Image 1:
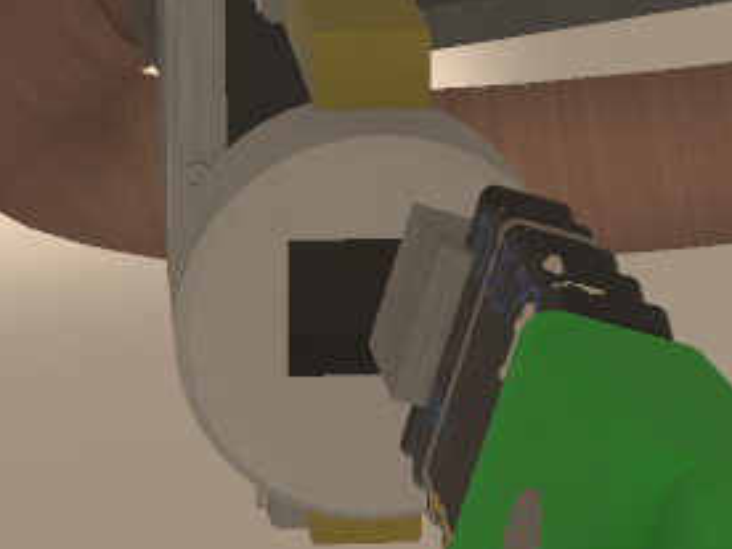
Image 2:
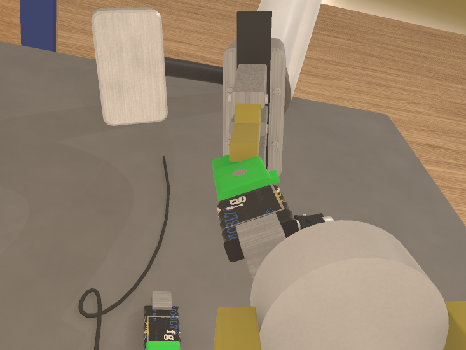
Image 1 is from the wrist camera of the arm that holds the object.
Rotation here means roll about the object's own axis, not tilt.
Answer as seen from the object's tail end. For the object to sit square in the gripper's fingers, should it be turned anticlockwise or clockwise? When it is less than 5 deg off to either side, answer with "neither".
anticlockwise

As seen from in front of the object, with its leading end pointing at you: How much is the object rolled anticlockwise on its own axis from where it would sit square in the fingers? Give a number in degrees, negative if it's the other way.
+17.0

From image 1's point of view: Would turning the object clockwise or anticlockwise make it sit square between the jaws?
anticlockwise
